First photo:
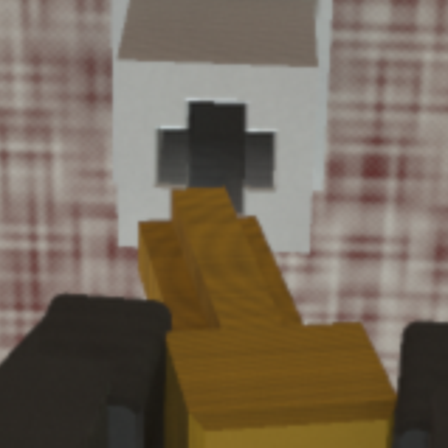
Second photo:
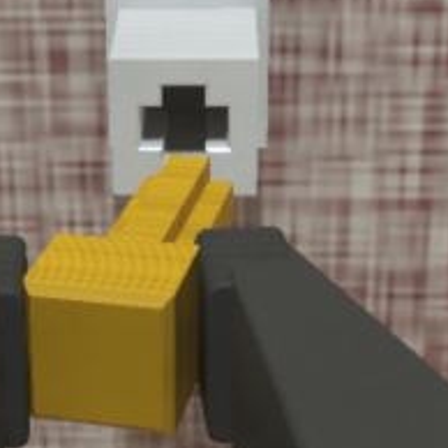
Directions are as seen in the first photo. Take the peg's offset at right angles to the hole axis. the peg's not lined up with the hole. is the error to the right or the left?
to the left
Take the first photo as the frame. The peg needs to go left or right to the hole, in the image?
Right
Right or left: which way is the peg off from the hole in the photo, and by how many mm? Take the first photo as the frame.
Left, 1.3 mm
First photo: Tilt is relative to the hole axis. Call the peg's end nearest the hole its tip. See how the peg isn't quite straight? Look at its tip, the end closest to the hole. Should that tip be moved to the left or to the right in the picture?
Right
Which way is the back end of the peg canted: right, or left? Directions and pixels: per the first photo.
It's canted right.
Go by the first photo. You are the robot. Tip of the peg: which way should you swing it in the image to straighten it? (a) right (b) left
a
